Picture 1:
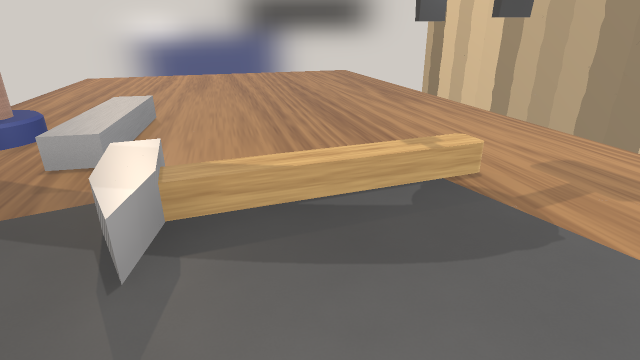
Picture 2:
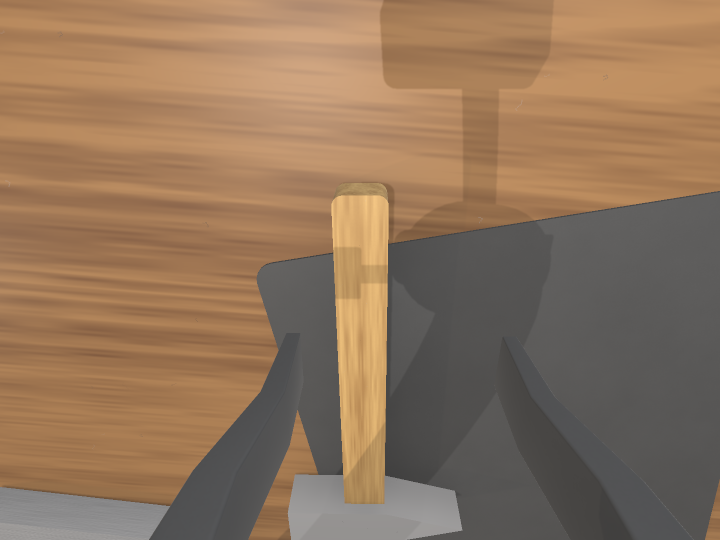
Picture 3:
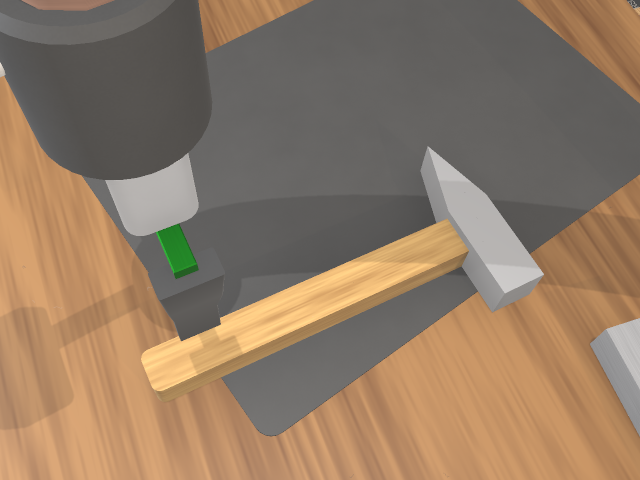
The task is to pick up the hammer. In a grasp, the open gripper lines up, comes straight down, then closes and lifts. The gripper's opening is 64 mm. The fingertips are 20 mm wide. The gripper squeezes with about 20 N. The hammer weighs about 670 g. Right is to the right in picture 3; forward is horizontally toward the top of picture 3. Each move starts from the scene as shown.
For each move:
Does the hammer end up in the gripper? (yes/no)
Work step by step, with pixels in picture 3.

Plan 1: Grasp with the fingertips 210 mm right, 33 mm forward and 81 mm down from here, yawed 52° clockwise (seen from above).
Open fingertips: (519, 328) and (549, 245)
Their height above the table: 17 mm
Way in: clear.
The fingers overlap it by 12 mm from their tips.
They meet a corner or a slope.
That's too steep for friction to hold.
Answer: no

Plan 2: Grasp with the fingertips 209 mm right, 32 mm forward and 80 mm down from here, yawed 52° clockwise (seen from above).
Open fingertips: (519, 329) and (549, 246)
Their height above the table: 18 mm
Way in: clear.
The fingers overlap it by 11 mm from their tips.
They meet a corner or a slope.
That's too steep for friction to hold.
Answer: no
